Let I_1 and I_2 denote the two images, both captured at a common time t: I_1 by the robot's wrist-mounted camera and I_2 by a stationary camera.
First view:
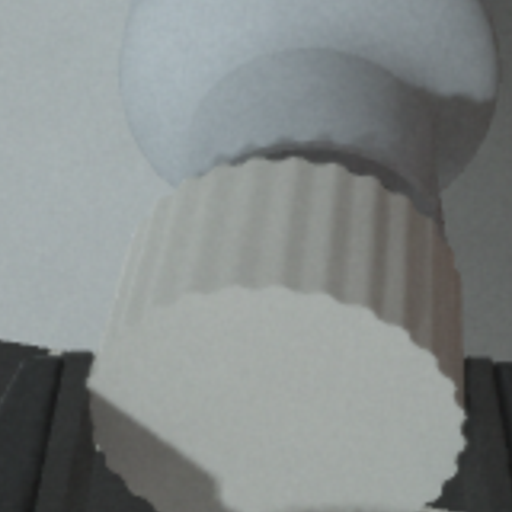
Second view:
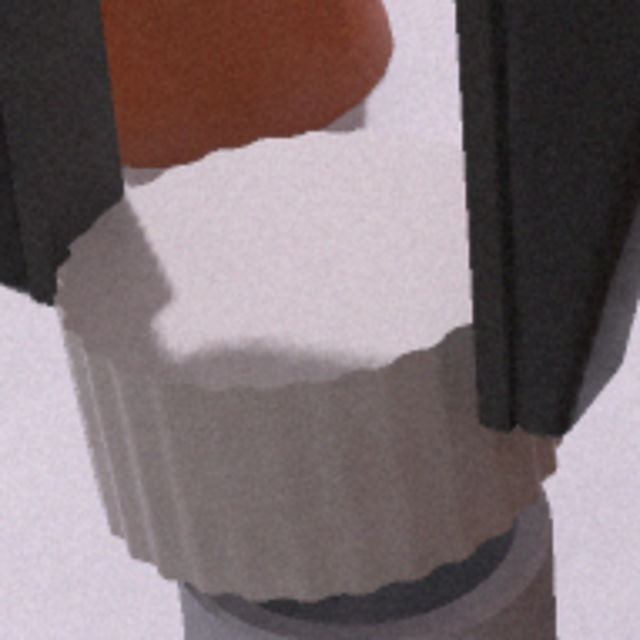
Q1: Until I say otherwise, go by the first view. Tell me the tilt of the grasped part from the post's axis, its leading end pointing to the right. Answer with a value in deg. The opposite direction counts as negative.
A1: 5
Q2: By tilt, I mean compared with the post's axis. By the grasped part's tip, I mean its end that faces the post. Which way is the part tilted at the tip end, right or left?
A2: Right
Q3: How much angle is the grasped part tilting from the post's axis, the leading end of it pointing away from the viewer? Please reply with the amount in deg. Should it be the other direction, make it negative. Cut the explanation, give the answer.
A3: 0
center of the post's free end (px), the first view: (311, 252)
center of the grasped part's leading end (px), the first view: (291, 292)
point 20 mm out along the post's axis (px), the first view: (313, 409)
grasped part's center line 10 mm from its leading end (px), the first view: (281, 371)
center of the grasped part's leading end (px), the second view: (330, 455)
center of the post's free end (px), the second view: (362, 522)
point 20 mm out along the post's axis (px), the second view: (341, 282)
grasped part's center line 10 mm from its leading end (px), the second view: (308, 332)
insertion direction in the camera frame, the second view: [0.06, 0.83, 0.55]
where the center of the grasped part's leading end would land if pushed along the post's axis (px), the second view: (336, 517)
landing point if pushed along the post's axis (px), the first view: (291, 254)
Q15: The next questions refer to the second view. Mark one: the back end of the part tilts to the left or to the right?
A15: left
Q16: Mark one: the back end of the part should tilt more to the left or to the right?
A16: right
